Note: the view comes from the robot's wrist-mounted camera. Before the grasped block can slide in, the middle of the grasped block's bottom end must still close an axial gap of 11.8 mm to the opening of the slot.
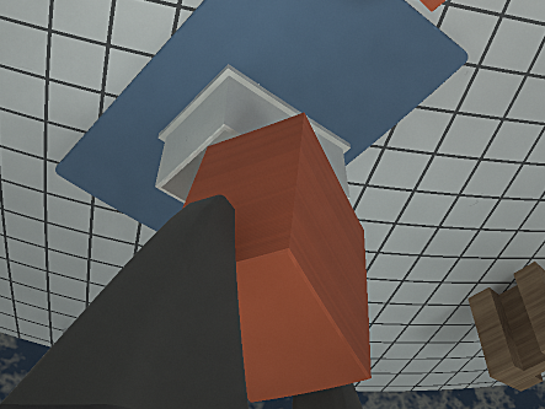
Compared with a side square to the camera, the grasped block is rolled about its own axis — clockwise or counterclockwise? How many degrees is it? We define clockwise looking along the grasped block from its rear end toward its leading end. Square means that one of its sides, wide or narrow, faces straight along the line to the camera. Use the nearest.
30° counterclockwise
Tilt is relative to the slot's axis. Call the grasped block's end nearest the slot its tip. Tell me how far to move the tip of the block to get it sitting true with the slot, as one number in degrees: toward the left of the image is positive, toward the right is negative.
6°
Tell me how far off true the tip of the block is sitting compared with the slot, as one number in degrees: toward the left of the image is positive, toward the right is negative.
-6°
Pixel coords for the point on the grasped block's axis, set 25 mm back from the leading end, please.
(280, 246)
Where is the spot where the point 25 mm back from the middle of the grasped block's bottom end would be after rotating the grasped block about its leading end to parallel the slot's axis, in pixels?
(290, 260)
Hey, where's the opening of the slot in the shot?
(252, 195)
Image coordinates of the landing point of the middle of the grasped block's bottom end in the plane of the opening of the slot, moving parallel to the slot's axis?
(287, 161)
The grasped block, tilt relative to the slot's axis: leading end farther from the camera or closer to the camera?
farther
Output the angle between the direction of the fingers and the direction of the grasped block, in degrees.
13
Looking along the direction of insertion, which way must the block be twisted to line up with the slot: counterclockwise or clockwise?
counterclockwise
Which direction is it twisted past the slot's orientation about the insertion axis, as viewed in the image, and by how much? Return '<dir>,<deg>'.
clockwise,24
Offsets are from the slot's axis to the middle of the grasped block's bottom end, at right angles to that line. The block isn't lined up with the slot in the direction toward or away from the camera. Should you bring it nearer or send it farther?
Farther
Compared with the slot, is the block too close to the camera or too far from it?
Too close
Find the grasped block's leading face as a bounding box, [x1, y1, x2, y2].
[210, 113, 361, 254]
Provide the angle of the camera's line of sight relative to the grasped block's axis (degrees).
35
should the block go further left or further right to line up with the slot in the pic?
further left
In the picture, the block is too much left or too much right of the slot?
Too much right
